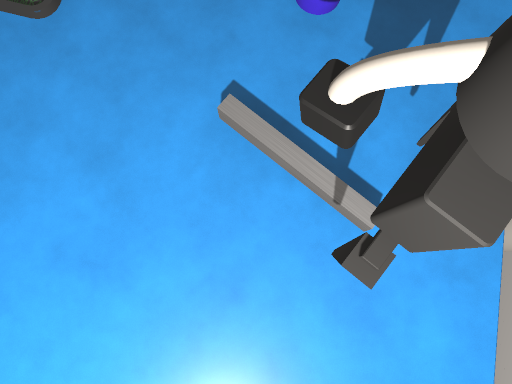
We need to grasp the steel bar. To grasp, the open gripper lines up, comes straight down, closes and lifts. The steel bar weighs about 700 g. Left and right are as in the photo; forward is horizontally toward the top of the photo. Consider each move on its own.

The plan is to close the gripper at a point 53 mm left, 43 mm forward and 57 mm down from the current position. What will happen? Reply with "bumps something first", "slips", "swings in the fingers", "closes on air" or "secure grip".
secure grip

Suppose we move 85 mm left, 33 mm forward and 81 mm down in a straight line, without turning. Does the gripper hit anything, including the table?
Yes
